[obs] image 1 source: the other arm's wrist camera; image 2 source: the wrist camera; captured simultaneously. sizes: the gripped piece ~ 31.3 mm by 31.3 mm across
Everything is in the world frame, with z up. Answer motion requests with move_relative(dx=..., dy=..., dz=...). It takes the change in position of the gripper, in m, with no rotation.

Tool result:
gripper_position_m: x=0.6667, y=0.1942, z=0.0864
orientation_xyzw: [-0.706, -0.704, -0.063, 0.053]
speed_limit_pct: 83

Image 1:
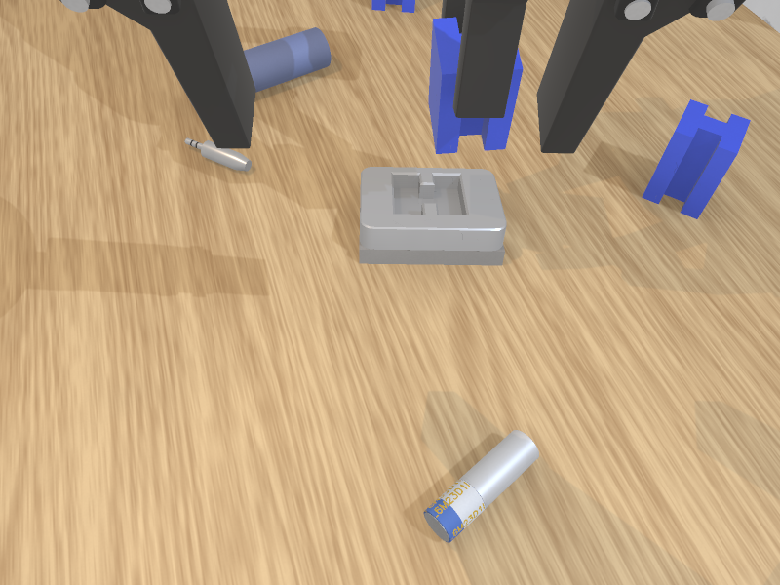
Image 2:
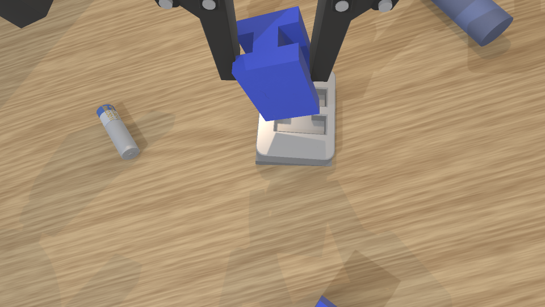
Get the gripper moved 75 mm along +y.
move_relative(dx=0.0000, dy=0.0750, dz=0.0000)
